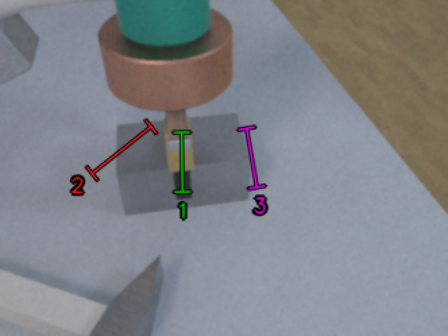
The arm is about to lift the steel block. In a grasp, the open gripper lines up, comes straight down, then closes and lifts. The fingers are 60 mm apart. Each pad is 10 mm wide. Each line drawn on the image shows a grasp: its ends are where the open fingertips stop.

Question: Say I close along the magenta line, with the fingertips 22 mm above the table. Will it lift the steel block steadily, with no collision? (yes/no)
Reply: no
